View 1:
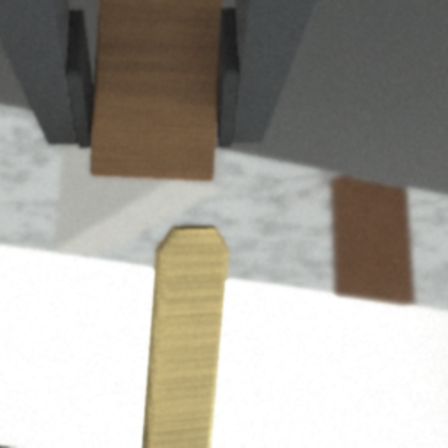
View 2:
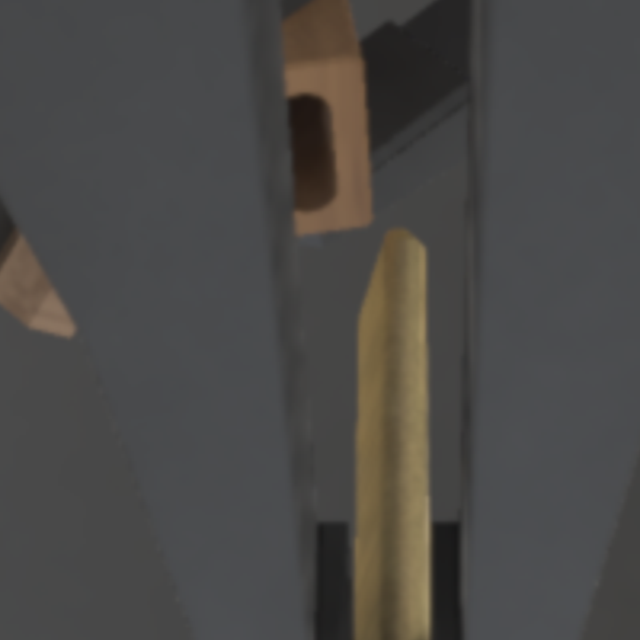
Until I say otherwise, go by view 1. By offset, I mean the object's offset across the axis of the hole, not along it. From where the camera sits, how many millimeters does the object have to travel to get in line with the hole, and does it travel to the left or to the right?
8 mm, to the left
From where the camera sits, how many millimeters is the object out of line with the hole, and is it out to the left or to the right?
8 mm, to the right
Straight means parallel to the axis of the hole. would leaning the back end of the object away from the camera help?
no
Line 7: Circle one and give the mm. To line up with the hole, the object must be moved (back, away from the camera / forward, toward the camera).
Back, away from the camera, 6 mm
